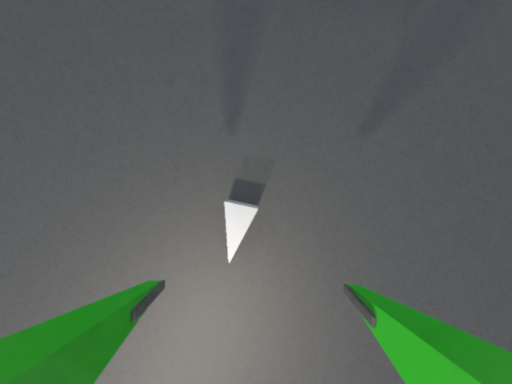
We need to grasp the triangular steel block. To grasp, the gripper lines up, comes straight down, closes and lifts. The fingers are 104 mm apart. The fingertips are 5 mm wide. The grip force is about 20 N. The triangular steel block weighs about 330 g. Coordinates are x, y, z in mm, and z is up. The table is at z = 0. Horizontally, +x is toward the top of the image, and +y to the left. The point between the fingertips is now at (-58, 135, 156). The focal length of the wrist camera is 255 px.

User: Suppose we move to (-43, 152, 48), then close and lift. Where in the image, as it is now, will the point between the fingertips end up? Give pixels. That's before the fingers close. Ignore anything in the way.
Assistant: (238, 228)

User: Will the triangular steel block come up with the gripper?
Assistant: No.
